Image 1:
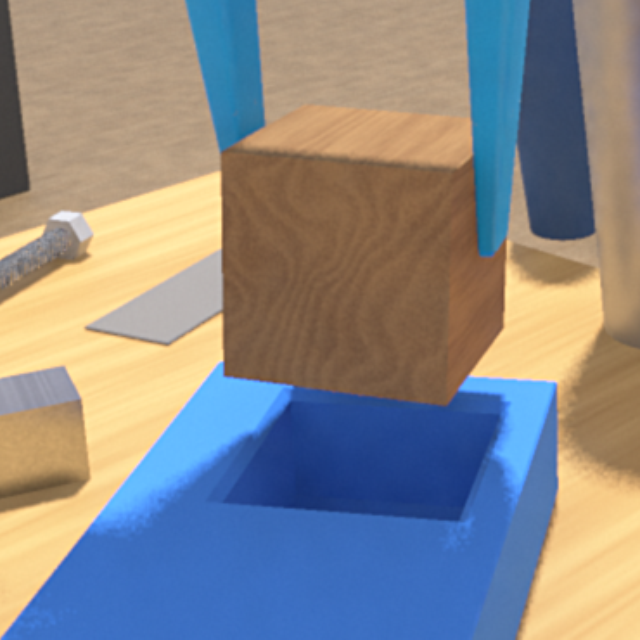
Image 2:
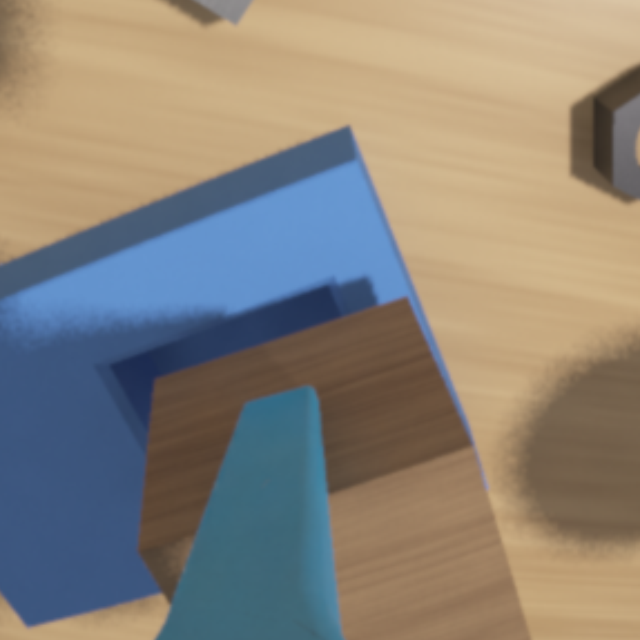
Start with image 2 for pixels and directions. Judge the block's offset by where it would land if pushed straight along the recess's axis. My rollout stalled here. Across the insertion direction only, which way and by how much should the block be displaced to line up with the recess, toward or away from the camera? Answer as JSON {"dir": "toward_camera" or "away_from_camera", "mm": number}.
{"dir": "away_from_camera", "mm": 6.8}

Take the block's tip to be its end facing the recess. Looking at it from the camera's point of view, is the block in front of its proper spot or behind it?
front

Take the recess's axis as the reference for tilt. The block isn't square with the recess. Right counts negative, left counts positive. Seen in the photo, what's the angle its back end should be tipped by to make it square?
5°

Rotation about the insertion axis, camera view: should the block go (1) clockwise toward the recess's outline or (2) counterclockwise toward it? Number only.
2

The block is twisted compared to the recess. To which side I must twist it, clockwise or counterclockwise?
Counterclockwise

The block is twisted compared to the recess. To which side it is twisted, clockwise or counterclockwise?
Clockwise

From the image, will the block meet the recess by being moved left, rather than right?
Yes
